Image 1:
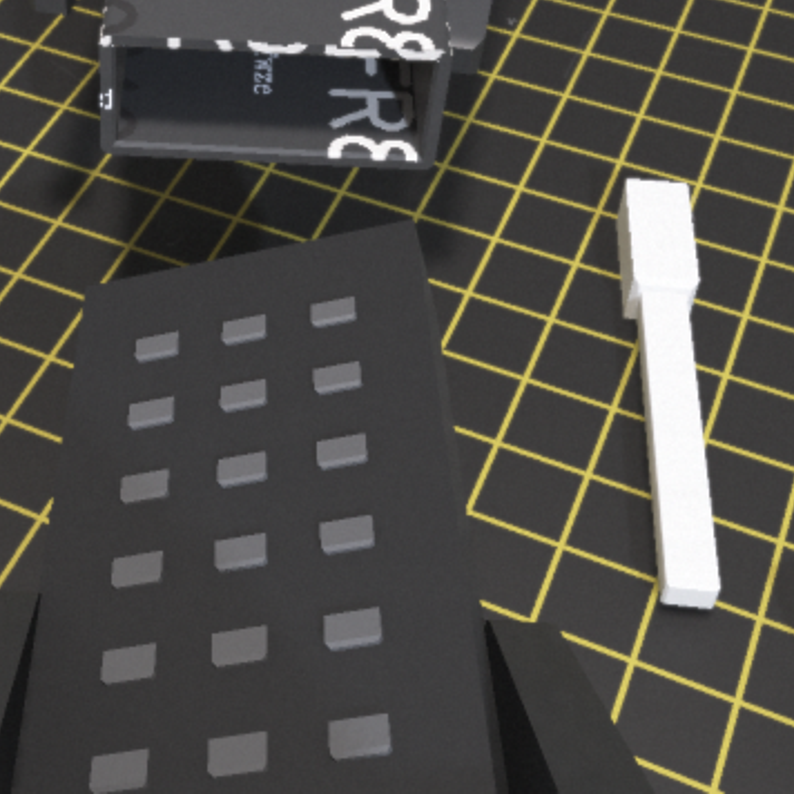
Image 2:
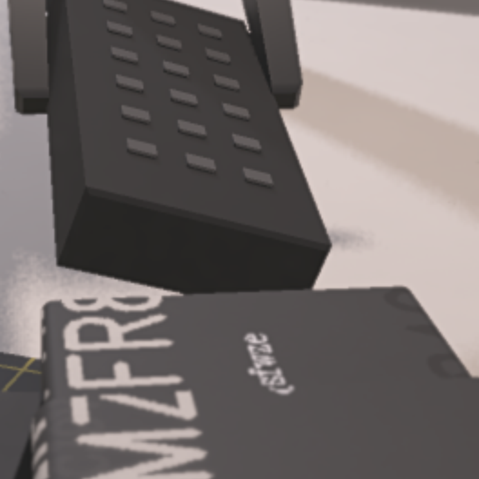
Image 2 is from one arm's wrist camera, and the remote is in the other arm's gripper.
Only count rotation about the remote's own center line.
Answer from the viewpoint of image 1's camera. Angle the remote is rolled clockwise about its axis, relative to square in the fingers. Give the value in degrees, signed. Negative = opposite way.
-17

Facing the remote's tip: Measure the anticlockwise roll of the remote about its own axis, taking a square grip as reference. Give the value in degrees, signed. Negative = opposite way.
-17
